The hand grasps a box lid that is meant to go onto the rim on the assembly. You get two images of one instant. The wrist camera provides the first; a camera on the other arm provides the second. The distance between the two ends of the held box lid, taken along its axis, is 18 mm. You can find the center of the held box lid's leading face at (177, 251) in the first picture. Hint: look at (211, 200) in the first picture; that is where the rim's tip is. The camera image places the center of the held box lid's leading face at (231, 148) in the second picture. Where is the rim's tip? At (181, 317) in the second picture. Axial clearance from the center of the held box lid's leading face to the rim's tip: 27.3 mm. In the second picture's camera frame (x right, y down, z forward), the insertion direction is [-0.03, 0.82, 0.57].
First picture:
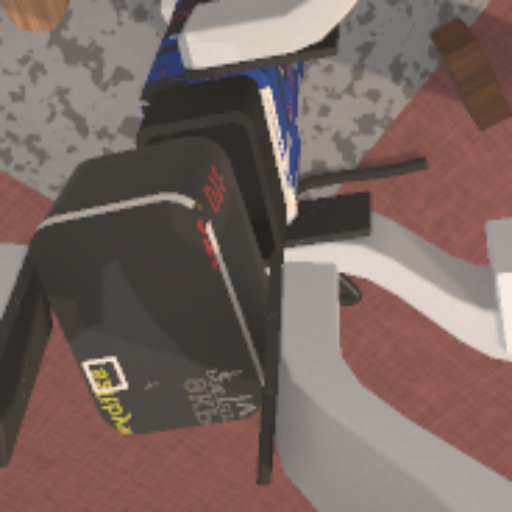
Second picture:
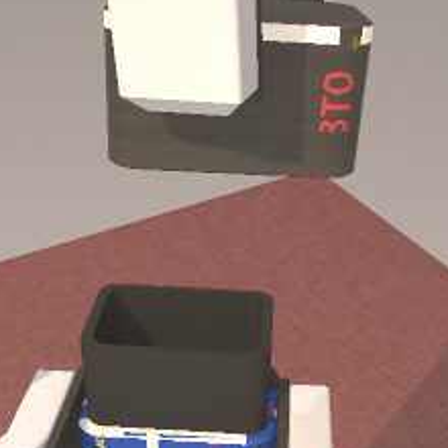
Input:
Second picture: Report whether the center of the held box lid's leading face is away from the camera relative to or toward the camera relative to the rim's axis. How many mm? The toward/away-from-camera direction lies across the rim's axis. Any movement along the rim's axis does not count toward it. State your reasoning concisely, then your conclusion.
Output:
The second picture: leading end at (231, 148), rim at (181, 317)
The first picture: leading end at (177, 251), rim at (211, 200)
Let g be the gap along the axis, d the offset away from the second picture's camera, and s the offset to the right in the second picture
s ≈ 7.2 mm
In the second picture it looks 22.7 mm out along the axis: 0.84 g + 0.54 d - 0.02 s = 22.7
In the first picture it looks -3.1 mm across the axis (right is positive): -0.88 d - 0.48 s = -3.1
Solving: g = 27.5 mm, d = -0.4 mm
Answer: toward, 0.4 mm
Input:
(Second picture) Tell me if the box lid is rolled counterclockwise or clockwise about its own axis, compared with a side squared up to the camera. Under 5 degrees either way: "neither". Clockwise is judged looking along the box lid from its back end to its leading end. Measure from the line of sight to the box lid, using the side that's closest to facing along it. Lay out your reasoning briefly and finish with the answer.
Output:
Across its leading end, its midline runs from (114, 142) to (346, 154)
Square to the camera, that would run from (114, 141) to (347, 155)
So it's rolled about 1° counterclockwise
Answer: neither
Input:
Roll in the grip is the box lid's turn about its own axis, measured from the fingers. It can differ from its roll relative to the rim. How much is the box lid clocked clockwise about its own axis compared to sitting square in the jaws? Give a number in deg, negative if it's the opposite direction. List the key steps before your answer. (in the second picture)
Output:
Across its leading end, its midline runs from (114, 142) to (346, 154)
Square in the fingers, that would run from (125, 132) to (345, 166)
So it's rolled about 19° counterclockwise
Answer: -19
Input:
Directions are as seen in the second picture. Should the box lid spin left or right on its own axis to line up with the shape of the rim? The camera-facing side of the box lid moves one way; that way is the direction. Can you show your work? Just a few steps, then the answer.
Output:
Across its leading end, its midline runs from (114, 142) to (346, 154)
Matched to the rim, that would run from (115, 140) to (347, 157)
So it's rolled about 4° right
Answer: left
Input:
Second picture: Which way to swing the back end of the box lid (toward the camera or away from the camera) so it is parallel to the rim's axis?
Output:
toward
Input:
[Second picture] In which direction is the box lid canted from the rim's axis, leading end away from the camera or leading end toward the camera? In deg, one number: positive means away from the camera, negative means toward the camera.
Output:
-4
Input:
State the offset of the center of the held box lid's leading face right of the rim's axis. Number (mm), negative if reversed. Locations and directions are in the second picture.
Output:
7.2
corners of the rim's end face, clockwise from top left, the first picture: (131, 129), (250, 108), (287, 266), (176, 282)
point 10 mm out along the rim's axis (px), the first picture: (205, 231)
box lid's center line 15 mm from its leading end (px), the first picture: (153, 313)
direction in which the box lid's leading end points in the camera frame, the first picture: [0.14, -0.49, 0.86]
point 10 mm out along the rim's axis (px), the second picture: (179, 260)
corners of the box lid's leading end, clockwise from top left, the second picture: (123, 121), (336, 132), (358, 180), (103, 168)
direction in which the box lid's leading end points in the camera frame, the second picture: [-0.06, 0.86, 0.51]
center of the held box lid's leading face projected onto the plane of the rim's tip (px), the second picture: (227, 319)
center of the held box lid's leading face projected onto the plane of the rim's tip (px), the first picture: (199, 159)
